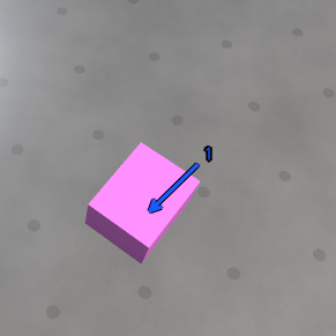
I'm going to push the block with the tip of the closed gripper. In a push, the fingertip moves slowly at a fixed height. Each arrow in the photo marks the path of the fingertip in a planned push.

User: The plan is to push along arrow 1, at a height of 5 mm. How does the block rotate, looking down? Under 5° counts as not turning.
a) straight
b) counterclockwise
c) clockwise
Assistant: c
